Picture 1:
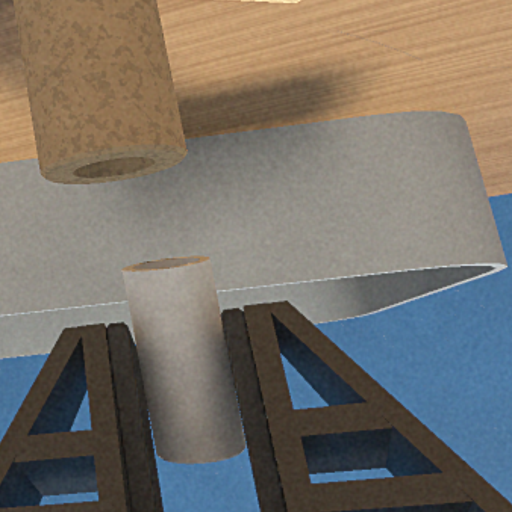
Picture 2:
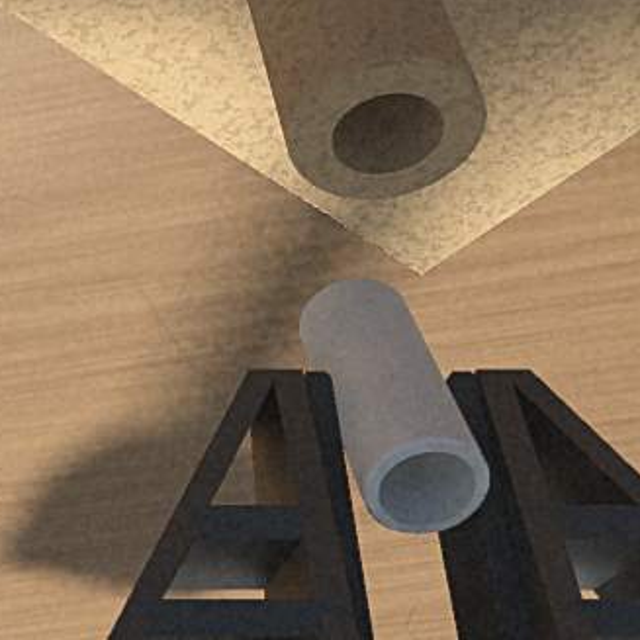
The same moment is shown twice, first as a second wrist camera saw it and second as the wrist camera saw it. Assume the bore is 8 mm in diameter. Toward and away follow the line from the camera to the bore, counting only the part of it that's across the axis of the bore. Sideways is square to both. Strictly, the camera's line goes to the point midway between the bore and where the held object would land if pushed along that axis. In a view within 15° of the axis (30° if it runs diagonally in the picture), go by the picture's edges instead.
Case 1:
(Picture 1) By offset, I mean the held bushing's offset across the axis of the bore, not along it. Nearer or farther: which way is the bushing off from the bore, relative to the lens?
Nearer
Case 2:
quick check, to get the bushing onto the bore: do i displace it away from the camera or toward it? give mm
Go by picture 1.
away from the camera, 7.9 mm
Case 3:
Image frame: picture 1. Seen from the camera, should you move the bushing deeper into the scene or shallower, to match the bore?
Deeper
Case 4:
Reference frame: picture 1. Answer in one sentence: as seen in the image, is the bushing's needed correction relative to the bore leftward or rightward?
Its needed correction is leftward.
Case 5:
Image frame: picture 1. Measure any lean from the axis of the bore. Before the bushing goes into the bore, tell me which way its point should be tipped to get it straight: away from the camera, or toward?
Away
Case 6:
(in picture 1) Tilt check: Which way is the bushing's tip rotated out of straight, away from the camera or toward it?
The tip is rotated 14° toward the camera.
